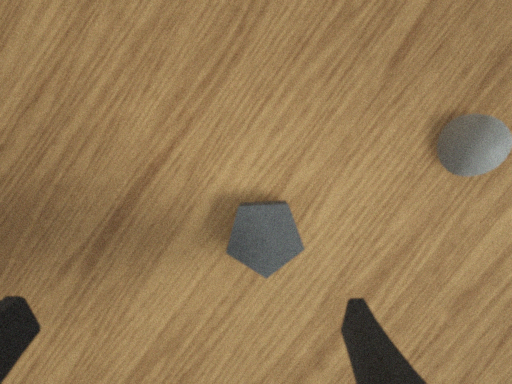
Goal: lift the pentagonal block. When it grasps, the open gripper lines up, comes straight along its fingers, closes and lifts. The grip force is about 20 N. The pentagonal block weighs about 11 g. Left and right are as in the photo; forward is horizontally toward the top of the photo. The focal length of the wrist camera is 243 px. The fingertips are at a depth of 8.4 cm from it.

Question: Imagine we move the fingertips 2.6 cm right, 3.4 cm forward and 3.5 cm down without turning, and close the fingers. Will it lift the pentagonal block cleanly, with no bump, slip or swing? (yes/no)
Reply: yes

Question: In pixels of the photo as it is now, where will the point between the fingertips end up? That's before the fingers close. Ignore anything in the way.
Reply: [262, 202]
